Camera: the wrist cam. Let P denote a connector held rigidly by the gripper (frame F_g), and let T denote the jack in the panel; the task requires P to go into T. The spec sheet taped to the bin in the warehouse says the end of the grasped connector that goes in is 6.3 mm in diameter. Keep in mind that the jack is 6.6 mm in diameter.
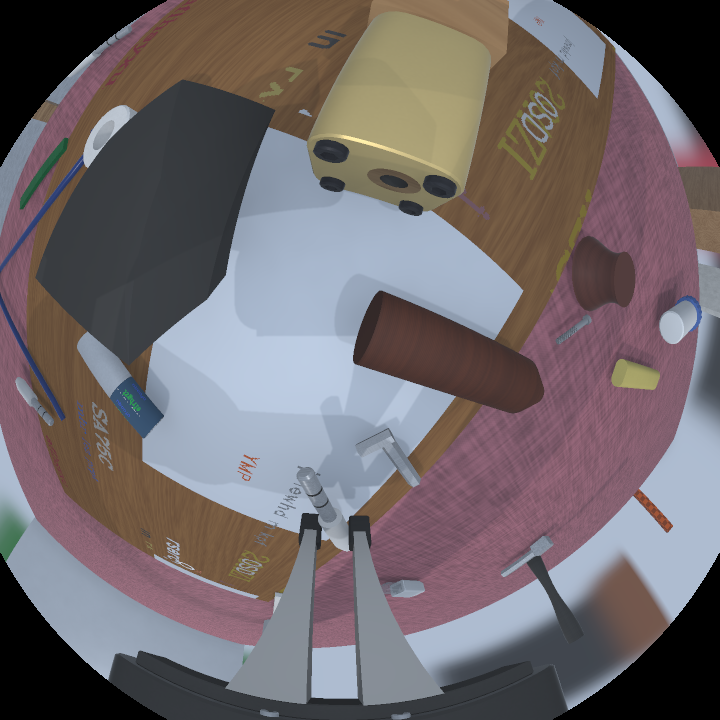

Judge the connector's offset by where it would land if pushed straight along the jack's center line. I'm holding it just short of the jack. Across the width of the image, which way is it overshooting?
To the left.
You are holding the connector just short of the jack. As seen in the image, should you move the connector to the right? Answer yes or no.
Yes
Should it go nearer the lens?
Yes
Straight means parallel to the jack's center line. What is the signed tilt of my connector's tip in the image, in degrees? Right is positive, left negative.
-28°
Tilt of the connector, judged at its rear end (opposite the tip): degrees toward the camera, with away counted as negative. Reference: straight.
-6°
